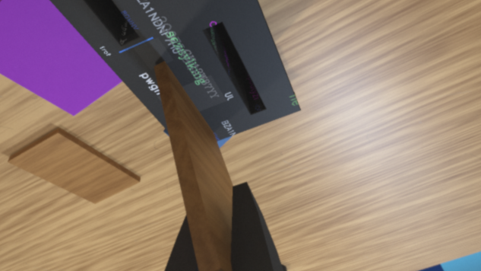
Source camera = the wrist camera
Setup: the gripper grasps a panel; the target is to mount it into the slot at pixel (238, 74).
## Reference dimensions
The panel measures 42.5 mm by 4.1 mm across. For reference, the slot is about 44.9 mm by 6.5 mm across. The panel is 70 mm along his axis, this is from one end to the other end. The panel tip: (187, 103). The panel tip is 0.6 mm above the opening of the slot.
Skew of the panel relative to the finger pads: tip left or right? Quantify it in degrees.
10 degrees left
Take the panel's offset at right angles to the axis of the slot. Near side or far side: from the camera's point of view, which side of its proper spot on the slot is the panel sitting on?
Far side
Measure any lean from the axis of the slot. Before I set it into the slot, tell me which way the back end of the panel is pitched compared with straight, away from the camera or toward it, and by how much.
Toward the camera by 3°
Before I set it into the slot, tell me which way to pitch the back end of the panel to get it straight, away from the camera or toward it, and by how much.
Away from the camera by 3°
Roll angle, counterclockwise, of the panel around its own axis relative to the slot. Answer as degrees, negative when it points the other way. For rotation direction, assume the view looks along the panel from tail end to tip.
-2
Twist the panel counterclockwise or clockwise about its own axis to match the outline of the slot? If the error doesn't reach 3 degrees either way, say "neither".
neither
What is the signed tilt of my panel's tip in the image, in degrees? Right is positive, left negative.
-10°
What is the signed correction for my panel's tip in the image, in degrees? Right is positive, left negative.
10°
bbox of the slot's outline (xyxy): [203, 22, 265, 114]
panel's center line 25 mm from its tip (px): (202, 152)
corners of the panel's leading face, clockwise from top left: (153, 66), (164, 60), (213, 132), (205, 137)
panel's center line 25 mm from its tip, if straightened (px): (189, 158)
